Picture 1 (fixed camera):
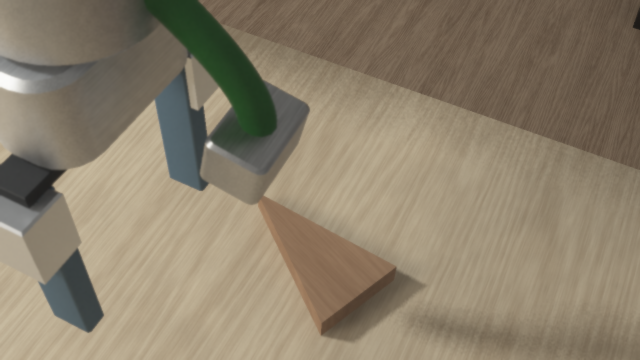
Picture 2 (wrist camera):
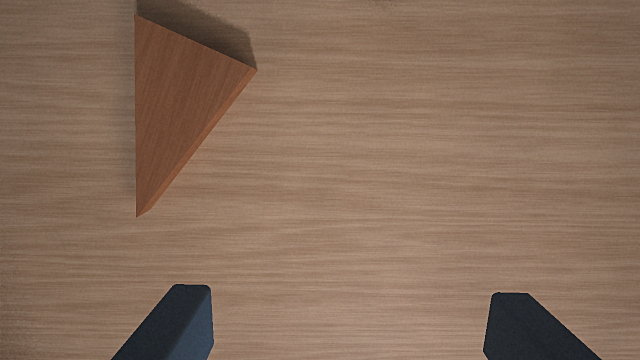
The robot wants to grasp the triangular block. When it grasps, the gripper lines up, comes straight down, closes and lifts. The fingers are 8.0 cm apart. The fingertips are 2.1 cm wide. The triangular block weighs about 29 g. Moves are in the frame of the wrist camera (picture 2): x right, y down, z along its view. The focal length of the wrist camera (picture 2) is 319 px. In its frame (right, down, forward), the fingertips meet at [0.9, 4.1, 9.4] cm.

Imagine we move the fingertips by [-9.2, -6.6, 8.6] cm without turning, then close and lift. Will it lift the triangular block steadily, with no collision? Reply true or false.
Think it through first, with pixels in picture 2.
Open fingertips: [100, 133] and [242, 137]
Their height above the table: 0.5 cm
Way in: clear.
The fingers overlap it by 1.1 cm from their tips.
Width at the pads: 3.7 cm
Once gripped, the pads press on it about 15° from head-on.
Weight: about 29 g
Center of mass: [179, 105], 1.7 cm horizontally from the middle of where it's gripped
The pads can hold that.
Answer: true

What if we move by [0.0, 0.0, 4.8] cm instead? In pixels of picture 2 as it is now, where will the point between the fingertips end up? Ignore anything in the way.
[339, 272]

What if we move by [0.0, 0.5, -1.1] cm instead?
[353, 355]
